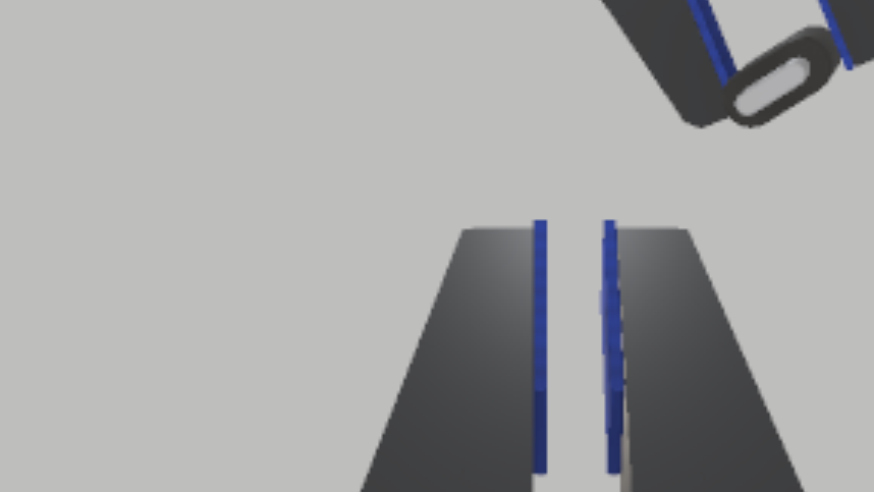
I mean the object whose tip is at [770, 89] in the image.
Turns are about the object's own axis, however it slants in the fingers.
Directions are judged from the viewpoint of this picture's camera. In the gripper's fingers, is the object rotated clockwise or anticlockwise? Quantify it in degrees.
Anticlockwise, 10°

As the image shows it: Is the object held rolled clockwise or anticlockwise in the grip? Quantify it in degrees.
Anticlockwise, 10°
